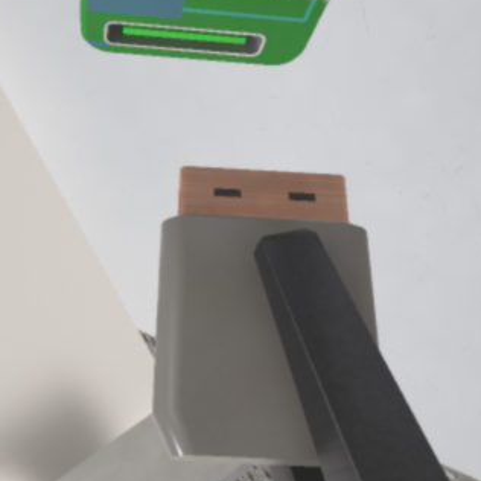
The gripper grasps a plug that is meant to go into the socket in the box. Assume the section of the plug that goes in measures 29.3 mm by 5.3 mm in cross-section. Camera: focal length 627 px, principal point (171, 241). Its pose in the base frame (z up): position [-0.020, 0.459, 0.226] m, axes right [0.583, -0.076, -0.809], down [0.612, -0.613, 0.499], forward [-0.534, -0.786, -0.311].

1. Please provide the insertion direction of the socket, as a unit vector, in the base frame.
[-0.77, 0.27, -0.57]

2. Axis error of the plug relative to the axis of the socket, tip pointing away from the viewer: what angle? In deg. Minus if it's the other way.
2

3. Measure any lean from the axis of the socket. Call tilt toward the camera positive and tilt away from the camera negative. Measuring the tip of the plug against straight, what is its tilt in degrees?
-2°

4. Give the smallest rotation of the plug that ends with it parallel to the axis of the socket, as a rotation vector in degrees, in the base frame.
[2, 2, -2]

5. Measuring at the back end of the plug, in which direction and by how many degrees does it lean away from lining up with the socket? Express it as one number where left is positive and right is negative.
+2°

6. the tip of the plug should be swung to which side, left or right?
left

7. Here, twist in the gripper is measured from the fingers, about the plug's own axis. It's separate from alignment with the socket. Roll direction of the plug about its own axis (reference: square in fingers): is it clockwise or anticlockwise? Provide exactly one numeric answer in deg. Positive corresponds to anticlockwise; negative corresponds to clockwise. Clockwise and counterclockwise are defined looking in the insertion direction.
7

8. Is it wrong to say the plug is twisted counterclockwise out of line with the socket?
No

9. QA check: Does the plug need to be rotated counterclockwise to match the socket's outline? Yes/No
No

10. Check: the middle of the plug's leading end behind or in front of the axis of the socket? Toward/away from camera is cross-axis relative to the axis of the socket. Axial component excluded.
Behind

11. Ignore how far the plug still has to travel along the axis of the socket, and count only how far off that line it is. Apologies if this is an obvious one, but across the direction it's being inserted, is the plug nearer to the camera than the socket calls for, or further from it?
further

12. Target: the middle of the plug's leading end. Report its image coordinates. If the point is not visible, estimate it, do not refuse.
(261, 176)

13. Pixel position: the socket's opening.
(184, 39)

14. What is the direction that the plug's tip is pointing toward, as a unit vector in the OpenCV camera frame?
[0.04, -0.91, 0.41]

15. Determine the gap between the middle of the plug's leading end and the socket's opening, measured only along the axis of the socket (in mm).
27.6 mm
